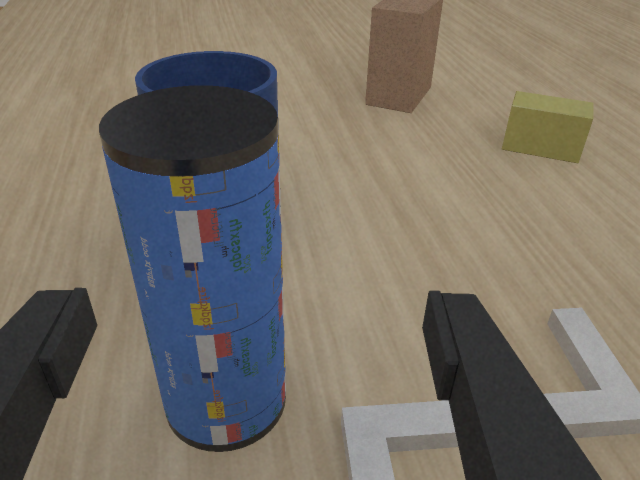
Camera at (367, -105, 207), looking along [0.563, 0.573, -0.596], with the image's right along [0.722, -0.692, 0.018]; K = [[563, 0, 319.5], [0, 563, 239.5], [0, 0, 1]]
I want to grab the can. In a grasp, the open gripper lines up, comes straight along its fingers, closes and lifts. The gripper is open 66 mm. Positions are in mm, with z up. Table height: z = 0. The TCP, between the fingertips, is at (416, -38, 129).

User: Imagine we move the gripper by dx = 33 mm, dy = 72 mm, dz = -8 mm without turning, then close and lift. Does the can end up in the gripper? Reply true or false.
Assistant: true

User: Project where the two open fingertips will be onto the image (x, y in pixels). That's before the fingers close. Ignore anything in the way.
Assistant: (91, 157) and (302, 159)

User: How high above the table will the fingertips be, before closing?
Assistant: 121 mm
